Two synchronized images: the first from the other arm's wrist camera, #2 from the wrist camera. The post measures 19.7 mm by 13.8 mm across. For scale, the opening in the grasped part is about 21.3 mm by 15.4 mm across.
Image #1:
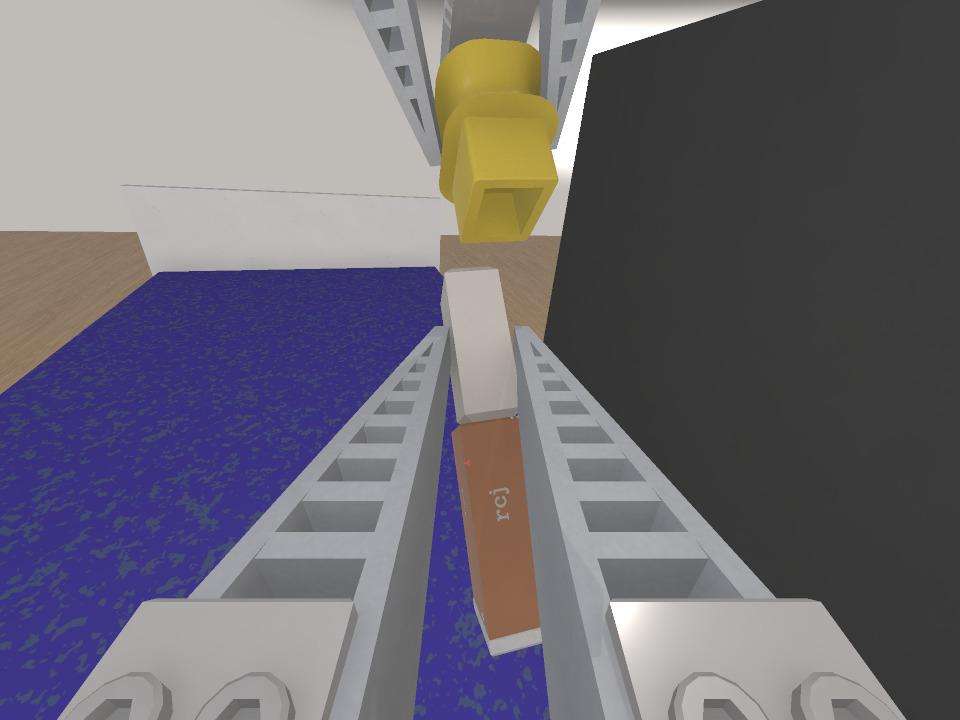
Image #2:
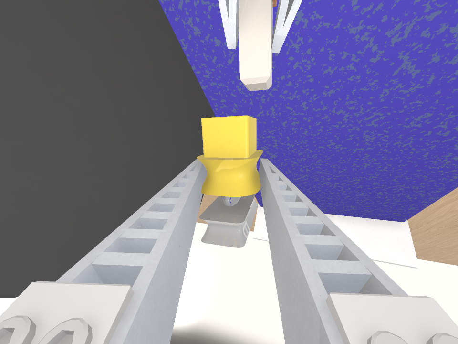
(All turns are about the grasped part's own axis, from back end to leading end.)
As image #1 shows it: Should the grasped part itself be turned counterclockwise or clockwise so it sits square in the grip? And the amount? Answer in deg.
Counterclockwise, 15 deg
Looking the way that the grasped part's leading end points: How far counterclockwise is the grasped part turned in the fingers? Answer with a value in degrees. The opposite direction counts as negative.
15
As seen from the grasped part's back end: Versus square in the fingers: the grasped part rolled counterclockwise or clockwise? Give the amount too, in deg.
Counterclockwise, 15 deg
